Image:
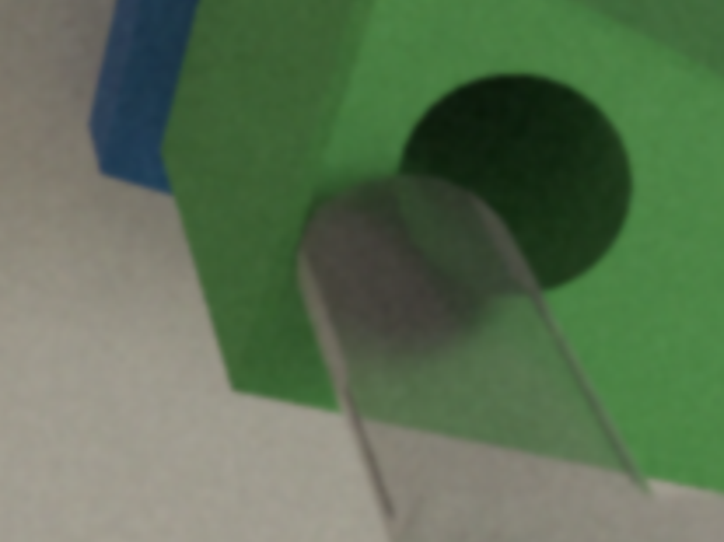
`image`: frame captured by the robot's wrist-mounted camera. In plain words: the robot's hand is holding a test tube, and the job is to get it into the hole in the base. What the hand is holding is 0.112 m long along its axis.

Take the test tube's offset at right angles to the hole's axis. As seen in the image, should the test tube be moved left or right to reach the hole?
Right

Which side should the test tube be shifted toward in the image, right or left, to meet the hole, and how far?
Right, 13.6 mm

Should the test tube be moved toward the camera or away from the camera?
toward the camera
